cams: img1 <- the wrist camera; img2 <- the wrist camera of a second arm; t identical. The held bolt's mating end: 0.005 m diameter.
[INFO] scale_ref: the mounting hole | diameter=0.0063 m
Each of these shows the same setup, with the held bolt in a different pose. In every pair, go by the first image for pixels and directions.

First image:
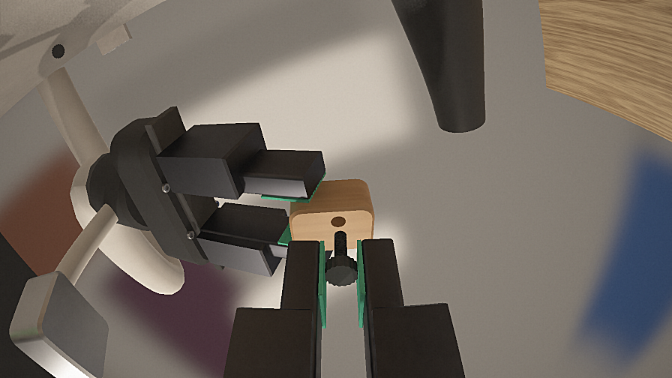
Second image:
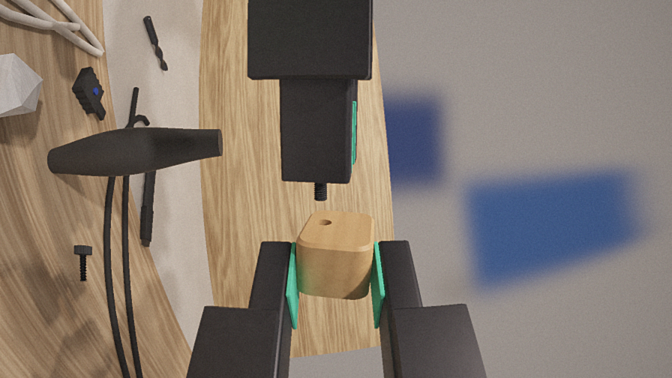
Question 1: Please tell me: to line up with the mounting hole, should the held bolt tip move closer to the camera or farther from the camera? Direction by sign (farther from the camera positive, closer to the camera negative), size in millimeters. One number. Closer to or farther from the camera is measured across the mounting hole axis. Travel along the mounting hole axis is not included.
+1.4

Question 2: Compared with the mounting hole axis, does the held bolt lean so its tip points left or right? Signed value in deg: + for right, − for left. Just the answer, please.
+3
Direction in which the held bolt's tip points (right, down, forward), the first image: [-0.01, -0.59, 0.81]

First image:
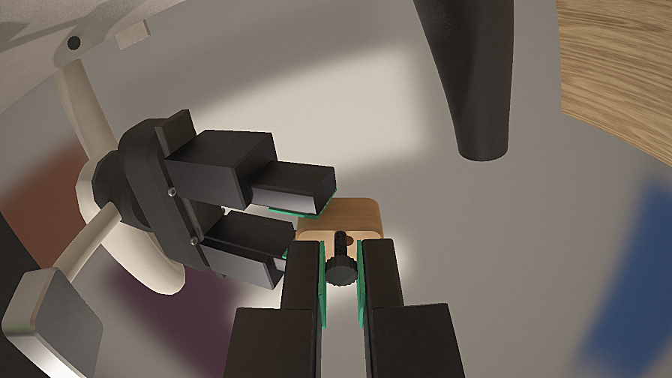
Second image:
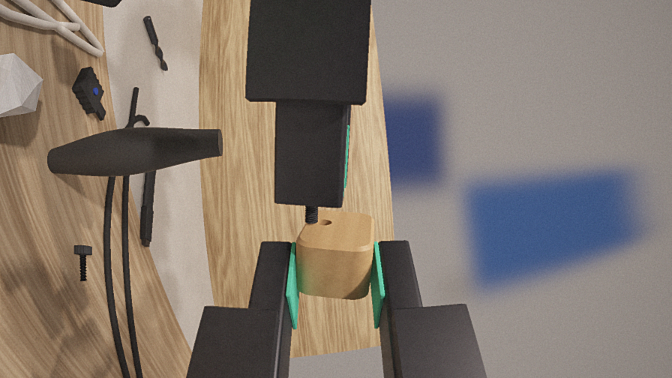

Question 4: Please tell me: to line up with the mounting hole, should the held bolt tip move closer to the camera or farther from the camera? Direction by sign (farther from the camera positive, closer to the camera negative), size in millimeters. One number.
+4.3

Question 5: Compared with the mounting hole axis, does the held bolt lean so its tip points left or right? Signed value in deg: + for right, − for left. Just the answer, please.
0
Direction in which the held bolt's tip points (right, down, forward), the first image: [-0.01, -0.59, 0.81]

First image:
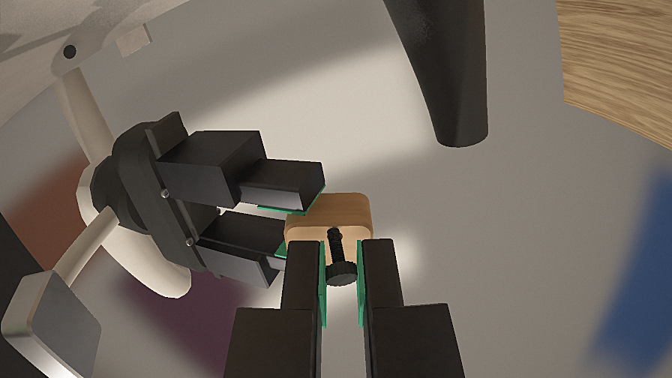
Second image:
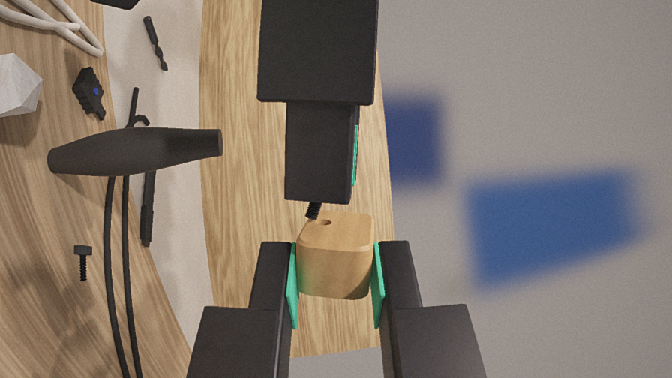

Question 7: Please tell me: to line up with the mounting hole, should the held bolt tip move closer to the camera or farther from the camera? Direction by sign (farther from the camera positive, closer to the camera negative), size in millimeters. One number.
+4.9

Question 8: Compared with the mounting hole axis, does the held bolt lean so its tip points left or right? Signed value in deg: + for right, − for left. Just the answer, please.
-9
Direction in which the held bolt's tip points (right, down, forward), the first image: [-0.17, -0.78, 0.60]

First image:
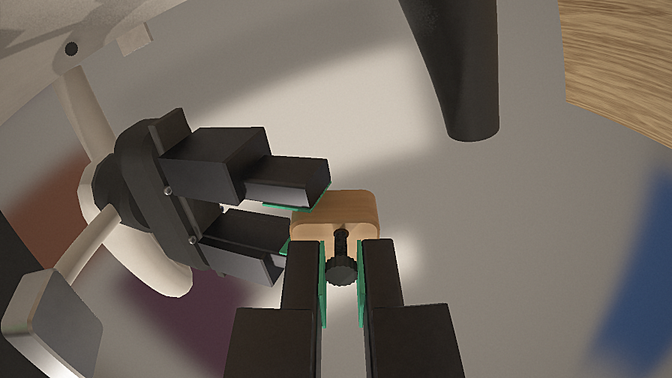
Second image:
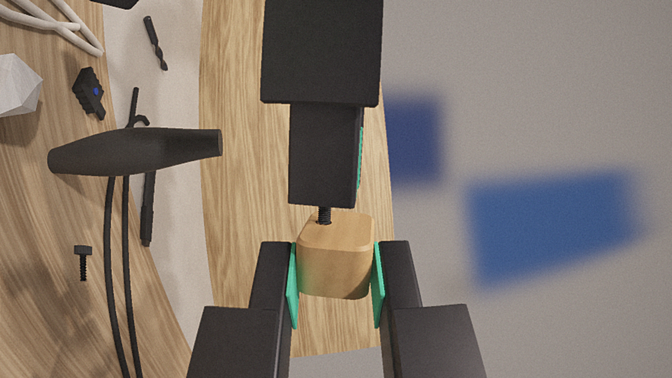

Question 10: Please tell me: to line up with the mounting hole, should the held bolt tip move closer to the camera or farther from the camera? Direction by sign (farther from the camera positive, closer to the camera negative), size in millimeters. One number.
-0.3

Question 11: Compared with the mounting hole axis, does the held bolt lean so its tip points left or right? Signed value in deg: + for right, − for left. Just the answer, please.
0
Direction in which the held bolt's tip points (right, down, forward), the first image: [-0.01, -0.59, 0.80]
